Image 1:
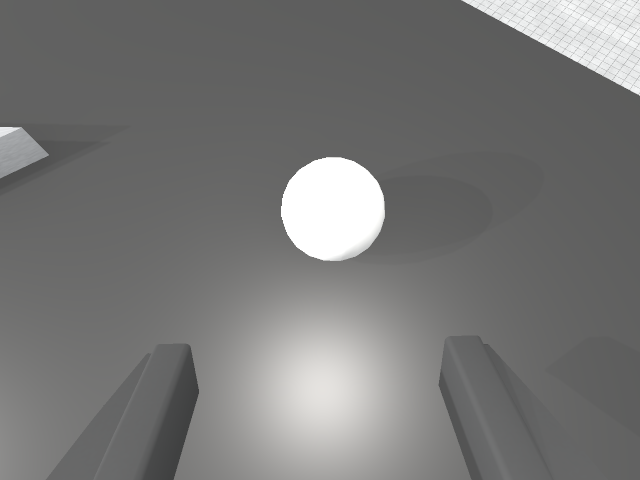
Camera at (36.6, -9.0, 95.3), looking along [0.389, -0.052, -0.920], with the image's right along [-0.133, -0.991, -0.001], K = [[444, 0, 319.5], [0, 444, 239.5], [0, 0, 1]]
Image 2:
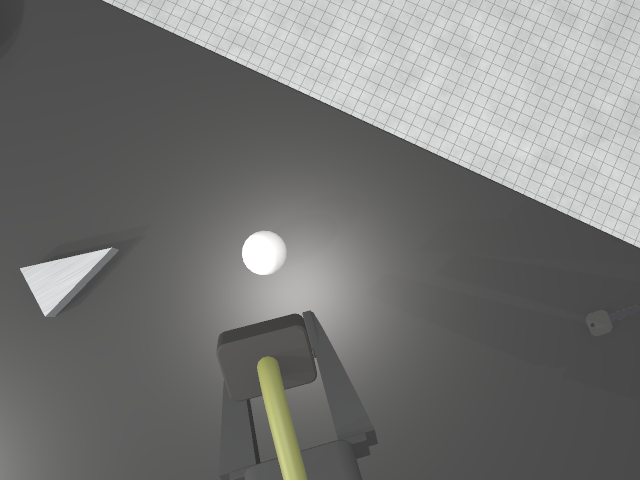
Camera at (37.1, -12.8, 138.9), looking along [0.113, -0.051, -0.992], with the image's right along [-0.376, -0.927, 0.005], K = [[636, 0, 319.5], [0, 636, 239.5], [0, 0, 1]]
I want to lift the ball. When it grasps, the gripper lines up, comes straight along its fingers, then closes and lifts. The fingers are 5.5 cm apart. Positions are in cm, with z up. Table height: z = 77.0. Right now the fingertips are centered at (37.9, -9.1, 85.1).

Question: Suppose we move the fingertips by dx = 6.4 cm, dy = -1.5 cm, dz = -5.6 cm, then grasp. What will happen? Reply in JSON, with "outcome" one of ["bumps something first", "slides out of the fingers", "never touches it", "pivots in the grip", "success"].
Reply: {"outcome": "success"}

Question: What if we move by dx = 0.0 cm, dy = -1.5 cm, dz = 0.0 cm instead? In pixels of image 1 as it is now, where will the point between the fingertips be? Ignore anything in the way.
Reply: (386, 355)

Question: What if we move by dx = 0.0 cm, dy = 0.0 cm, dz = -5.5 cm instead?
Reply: (319, 386)
